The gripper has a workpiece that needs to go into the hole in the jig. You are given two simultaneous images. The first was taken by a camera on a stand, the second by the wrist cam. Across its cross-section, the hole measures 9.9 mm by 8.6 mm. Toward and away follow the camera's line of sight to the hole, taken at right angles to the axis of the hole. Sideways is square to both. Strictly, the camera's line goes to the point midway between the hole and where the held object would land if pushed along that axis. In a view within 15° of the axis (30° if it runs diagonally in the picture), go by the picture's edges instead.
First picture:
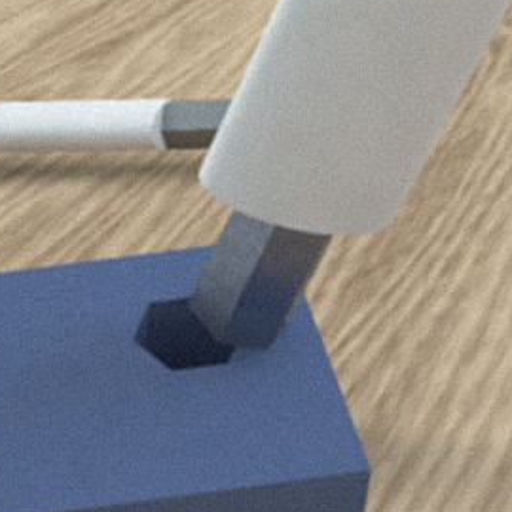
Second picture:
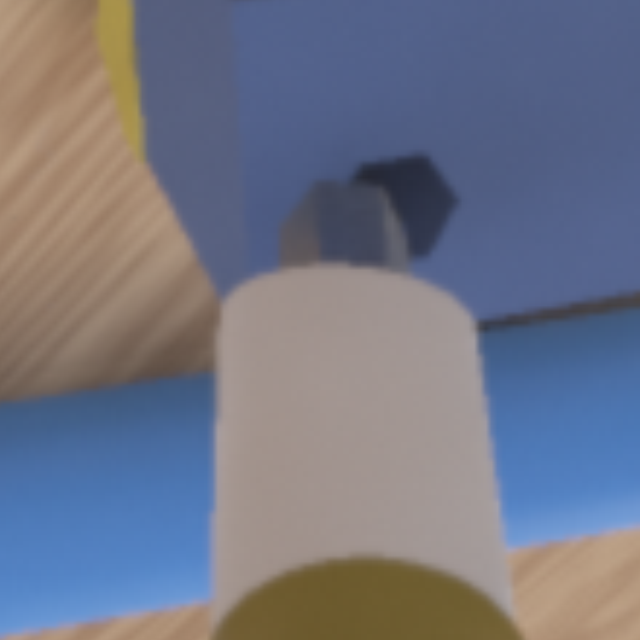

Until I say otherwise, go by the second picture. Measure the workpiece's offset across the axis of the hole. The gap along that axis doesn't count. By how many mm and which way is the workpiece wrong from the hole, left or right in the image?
3.9 mm left
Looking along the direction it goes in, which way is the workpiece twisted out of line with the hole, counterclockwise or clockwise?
It's twisted 8.7° clockwise out of line.
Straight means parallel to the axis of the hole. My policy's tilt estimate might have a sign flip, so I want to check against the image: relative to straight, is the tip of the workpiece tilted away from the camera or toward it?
The tip is tilted away from the camera.
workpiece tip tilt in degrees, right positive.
11.9
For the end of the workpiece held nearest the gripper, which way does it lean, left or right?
left
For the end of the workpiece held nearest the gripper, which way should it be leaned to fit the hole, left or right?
right
